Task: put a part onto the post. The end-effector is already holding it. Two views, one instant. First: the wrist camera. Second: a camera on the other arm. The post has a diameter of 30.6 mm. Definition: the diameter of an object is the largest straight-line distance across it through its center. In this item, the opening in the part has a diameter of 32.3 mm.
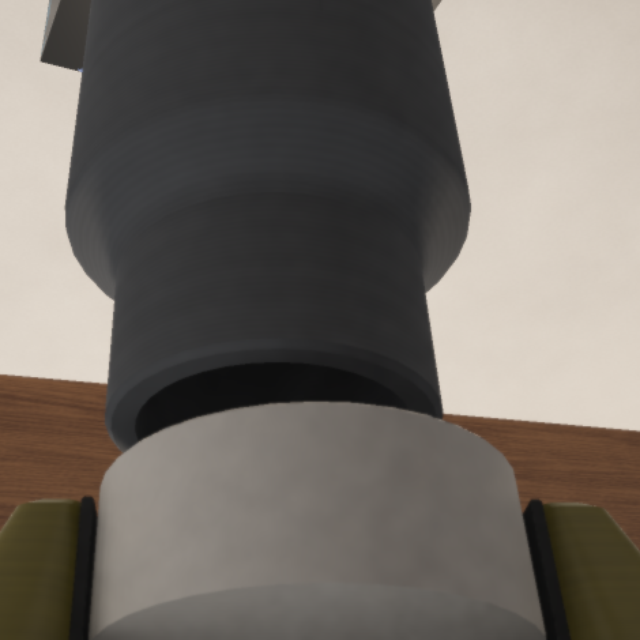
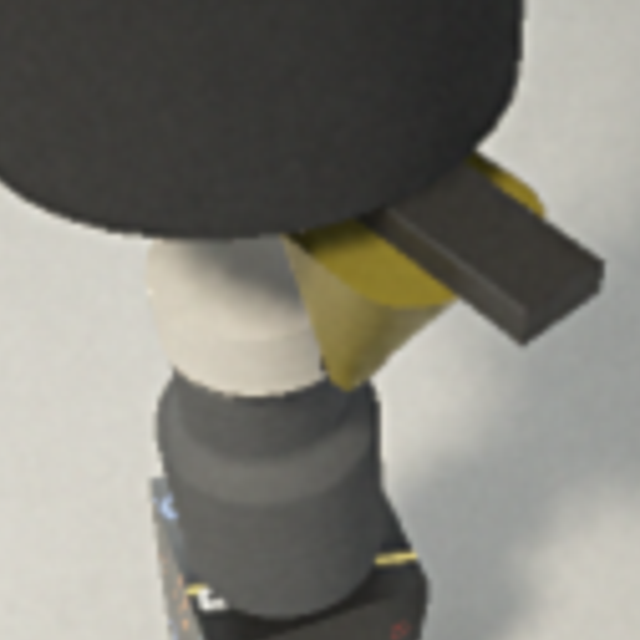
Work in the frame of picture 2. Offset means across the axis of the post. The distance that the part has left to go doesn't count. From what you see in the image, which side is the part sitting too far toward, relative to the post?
The right
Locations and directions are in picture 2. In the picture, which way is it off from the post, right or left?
right
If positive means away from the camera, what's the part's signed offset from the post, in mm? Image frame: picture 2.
-2 mm
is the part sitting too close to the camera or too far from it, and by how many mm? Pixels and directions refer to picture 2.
too close to the camera, 2 mm
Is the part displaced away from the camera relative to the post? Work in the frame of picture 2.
No
